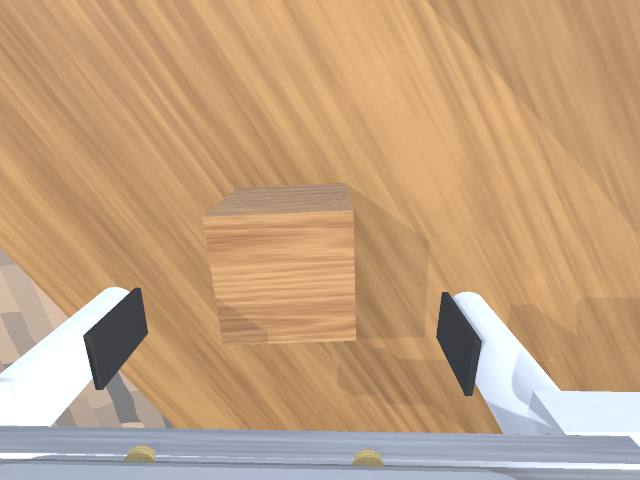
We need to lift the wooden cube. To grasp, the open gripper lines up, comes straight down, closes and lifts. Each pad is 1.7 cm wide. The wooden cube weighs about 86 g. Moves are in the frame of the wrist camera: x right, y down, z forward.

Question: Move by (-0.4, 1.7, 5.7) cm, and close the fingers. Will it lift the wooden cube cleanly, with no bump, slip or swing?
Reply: No
